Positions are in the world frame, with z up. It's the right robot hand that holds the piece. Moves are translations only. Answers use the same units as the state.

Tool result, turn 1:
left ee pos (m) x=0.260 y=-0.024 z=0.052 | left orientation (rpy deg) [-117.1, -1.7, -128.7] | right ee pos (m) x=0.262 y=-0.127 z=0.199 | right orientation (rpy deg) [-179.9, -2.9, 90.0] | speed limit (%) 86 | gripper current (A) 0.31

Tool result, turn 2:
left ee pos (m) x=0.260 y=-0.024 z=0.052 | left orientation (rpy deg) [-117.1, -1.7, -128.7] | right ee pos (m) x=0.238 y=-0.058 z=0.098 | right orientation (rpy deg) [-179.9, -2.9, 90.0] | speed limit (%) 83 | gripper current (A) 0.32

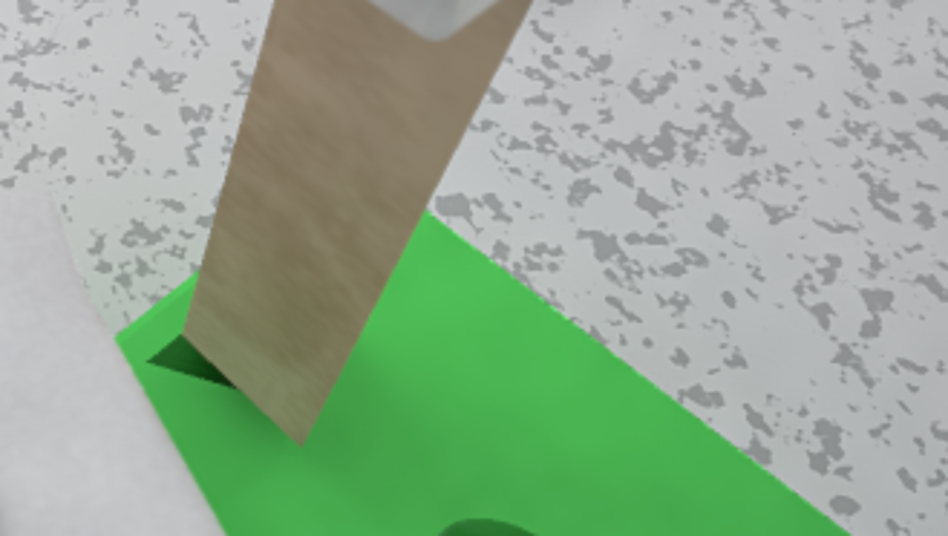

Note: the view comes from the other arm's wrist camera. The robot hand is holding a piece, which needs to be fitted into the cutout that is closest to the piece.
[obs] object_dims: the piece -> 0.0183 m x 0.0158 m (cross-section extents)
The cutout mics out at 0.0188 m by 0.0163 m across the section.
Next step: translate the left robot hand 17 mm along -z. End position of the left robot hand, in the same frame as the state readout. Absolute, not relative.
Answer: x=0.260 y=-0.024 z=0.035
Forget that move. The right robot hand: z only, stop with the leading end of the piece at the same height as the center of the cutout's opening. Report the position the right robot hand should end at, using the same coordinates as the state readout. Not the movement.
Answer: x=0.238 y=-0.058 z=0.095
